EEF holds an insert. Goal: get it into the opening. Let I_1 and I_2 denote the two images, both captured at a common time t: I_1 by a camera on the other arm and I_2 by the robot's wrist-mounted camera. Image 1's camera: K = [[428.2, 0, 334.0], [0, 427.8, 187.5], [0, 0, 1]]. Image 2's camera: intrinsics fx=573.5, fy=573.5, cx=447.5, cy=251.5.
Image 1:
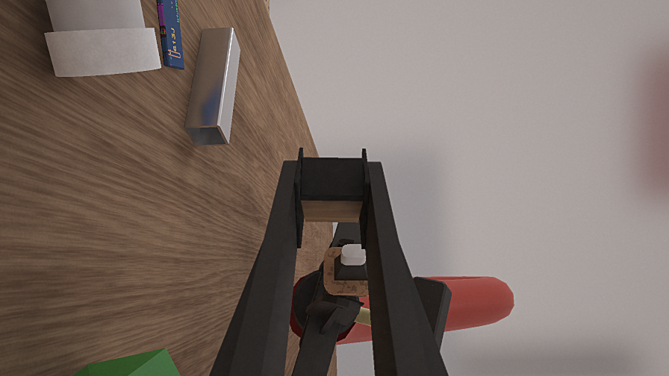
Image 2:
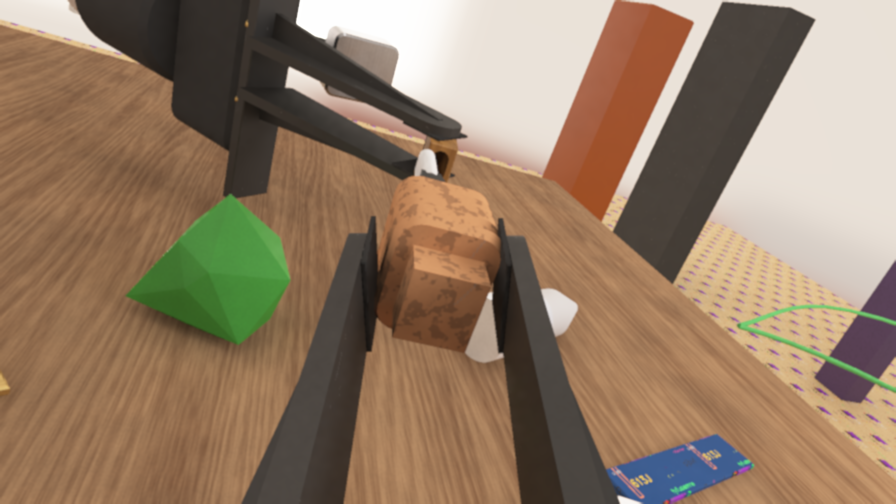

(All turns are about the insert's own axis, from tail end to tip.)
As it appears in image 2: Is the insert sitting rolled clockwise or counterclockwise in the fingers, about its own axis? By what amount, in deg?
Clockwise, 16°

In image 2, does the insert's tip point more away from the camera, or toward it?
Away

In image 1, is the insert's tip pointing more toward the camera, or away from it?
Toward

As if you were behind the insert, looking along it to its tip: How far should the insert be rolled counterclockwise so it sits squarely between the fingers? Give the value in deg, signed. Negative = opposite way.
+16

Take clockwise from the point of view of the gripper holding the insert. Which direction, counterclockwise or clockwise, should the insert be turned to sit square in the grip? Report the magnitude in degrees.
Counterclockwise, 16°
